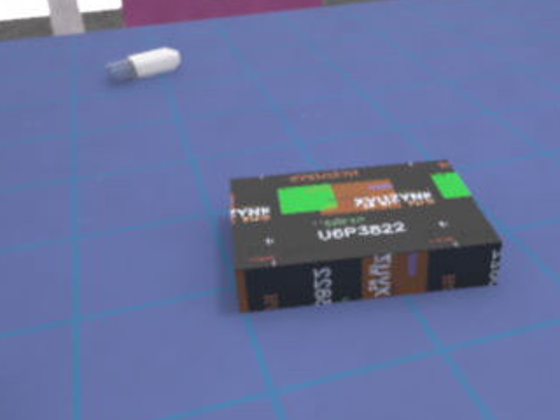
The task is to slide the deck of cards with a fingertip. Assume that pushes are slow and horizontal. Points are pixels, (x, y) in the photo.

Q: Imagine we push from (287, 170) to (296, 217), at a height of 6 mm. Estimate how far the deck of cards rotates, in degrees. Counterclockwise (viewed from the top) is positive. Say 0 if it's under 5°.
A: 15
